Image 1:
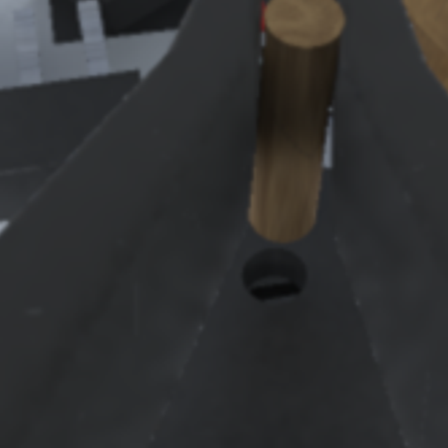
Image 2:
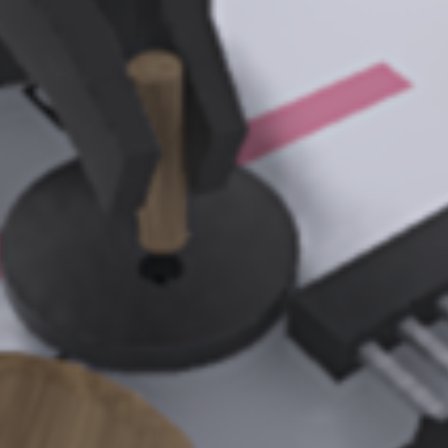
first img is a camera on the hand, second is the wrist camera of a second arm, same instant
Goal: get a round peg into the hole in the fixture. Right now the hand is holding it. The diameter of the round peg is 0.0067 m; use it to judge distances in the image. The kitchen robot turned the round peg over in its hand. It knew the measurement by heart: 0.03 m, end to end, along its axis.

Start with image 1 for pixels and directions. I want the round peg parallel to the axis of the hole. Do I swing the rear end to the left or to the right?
Left

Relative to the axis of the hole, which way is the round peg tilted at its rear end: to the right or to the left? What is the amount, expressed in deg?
2° right

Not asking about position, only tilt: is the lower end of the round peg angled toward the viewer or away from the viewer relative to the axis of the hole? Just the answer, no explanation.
Away

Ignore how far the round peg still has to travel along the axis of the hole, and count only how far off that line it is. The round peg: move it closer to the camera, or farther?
Closer

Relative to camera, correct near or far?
Near
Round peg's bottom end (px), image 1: (282, 214)
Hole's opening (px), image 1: (274, 275)
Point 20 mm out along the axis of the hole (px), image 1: (278, 158)
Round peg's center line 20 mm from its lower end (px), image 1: (296, 91)
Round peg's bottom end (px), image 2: (163, 236)
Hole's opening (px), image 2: (161, 267)
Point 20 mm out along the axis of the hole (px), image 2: (163, 166)
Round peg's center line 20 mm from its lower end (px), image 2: (158, 127)
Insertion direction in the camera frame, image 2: [-0.13, 0.73, 0.67]
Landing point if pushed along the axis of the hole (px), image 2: (162, 277)
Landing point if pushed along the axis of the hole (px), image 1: (280, 260)

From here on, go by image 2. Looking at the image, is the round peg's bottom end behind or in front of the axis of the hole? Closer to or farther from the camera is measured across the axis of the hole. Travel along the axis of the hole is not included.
In front

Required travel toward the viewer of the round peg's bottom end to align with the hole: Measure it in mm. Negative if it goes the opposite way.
-1.9
